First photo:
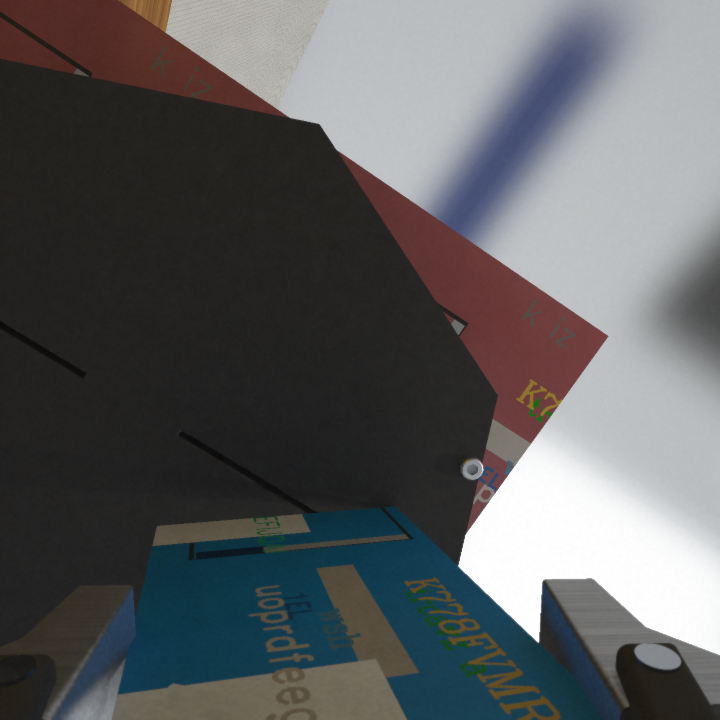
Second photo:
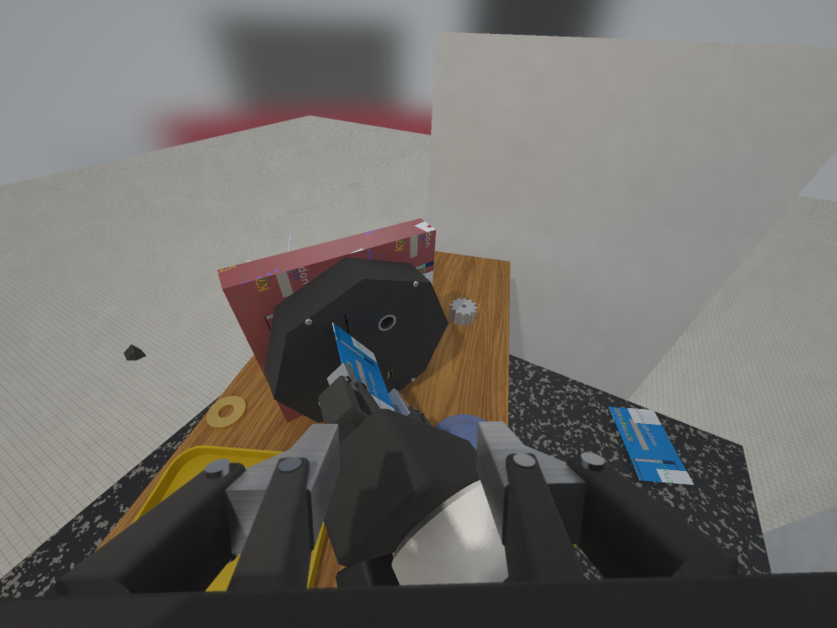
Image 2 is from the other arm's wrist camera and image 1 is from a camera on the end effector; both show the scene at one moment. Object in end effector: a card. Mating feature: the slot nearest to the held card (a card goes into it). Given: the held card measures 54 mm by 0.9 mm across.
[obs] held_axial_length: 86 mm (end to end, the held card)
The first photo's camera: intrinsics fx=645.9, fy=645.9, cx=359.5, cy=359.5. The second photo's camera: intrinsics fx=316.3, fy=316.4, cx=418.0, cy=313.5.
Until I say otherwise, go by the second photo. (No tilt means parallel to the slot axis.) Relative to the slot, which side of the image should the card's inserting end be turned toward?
Left
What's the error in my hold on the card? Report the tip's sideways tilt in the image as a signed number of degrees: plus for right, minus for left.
10°
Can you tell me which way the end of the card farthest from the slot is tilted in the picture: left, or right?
Left
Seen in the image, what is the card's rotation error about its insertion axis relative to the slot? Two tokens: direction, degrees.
anticlockwise 33
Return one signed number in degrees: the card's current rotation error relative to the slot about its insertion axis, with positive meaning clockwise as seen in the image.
-33
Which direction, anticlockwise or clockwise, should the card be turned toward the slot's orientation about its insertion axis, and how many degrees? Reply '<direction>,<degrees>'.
clockwise,33
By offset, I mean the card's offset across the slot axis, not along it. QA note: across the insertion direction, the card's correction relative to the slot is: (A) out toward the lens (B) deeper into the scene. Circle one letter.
B
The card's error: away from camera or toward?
Toward the camera.
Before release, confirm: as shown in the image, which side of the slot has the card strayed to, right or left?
Right
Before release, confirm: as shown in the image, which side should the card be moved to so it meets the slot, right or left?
Left
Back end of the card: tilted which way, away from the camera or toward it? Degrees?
Toward the camera, 9°
